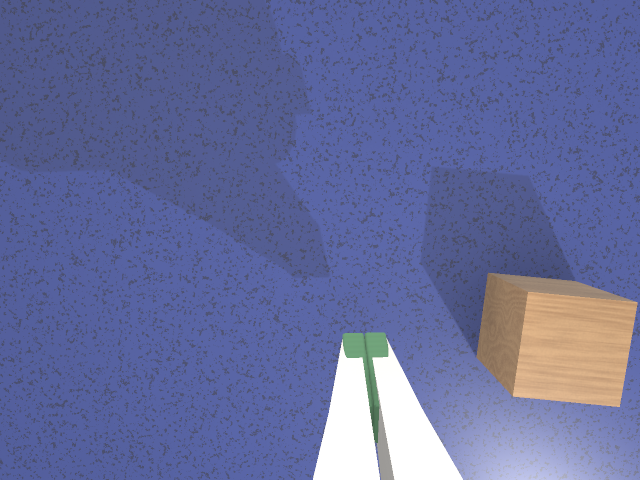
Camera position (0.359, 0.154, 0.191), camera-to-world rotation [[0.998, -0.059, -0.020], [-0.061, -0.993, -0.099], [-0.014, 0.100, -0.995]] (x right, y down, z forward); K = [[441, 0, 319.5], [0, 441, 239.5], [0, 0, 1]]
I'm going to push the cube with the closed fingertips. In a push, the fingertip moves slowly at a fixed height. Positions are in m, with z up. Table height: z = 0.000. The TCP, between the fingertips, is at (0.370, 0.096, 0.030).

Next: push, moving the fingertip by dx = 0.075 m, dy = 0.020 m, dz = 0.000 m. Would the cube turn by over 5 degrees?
Yes

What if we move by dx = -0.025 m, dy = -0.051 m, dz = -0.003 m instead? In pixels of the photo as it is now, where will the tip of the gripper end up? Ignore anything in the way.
(305, 475)

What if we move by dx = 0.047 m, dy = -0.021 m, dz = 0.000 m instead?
(489, 397)

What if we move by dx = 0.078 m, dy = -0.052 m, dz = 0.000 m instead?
(574, 470)

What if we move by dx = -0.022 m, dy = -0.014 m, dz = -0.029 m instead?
(310, 359)

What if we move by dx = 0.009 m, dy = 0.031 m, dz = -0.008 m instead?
(382, 263)
